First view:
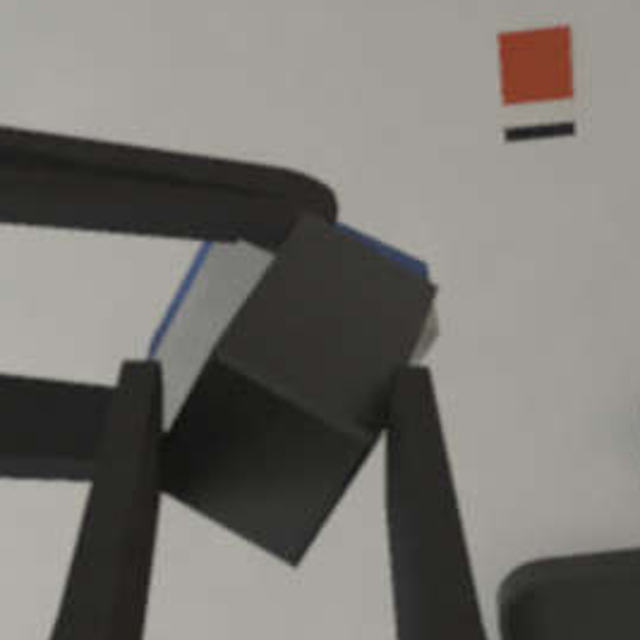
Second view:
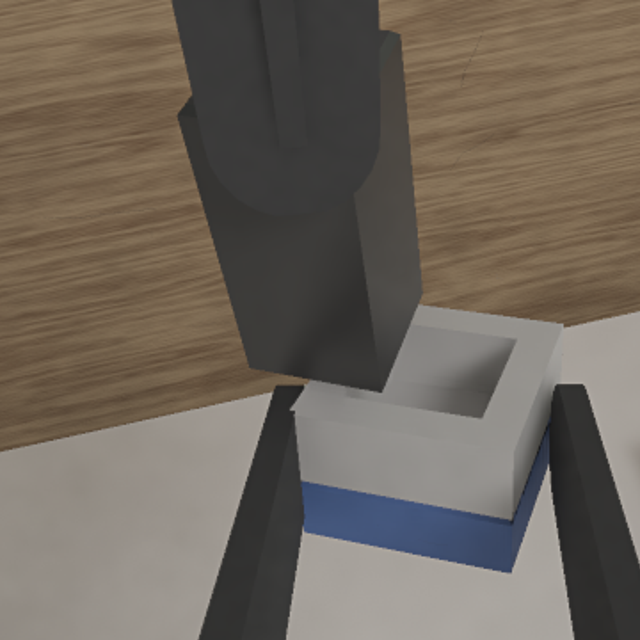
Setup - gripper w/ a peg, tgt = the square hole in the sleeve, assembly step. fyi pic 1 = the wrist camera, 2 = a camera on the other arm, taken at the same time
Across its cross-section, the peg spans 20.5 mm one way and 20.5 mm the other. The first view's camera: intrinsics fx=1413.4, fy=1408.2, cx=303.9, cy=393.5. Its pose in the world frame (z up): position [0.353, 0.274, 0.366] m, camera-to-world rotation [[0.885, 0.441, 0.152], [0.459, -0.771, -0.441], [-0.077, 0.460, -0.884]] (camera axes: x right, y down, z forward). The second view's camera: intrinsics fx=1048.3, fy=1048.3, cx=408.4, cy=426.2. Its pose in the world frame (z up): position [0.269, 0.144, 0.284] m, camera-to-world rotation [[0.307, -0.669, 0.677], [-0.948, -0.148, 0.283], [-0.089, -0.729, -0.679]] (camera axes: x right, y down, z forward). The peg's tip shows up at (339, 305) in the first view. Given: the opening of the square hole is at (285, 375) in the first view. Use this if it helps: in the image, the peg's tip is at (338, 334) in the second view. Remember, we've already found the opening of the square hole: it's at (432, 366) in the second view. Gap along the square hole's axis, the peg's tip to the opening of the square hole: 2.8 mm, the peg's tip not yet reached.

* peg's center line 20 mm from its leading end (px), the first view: (306, 366)
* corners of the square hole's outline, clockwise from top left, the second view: (389, 321), (517, 339), (482, 419), (341, 396)
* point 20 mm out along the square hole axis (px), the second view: (427, 245)
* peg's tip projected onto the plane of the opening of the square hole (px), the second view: (340, 349)
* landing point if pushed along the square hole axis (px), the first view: (339, 295)
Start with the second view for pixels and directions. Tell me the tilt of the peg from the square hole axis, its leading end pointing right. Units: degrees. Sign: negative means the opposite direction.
2
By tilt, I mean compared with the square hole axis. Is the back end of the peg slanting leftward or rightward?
It slants leftward.
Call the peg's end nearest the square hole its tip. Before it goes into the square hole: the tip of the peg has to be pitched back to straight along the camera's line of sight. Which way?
Toward the lens
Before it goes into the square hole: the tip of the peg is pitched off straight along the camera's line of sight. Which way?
Away from the lens
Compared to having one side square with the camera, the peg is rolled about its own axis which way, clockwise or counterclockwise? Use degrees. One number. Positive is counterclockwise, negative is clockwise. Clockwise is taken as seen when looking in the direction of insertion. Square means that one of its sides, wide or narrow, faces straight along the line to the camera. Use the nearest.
-27
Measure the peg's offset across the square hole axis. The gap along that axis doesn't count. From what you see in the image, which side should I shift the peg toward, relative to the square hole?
The right
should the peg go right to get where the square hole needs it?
yes
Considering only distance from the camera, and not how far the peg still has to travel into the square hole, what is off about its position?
It is too far from the camera
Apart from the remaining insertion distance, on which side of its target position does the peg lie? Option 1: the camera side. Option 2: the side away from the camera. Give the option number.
2
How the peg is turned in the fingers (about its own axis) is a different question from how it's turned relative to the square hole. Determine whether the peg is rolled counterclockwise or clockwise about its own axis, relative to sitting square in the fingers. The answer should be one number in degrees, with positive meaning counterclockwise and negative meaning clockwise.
-26
